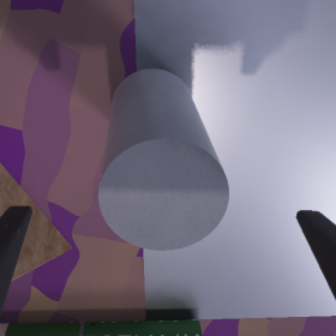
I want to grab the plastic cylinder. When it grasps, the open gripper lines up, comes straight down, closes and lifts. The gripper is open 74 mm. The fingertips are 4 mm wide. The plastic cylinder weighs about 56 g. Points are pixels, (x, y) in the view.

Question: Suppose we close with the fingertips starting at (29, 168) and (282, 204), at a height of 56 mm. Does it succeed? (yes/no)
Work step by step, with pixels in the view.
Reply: Way in: clear.
The fingers overlap it by 6 mm from their tips.
Width at the pads: 35 mm
Once gripped, the pads press on it head-on.
Weight: about 56 g
Center of mass: (156, 141), 1 mm horizontally from the middle of where it's gripped
The pads can hold that.
Answer: yes
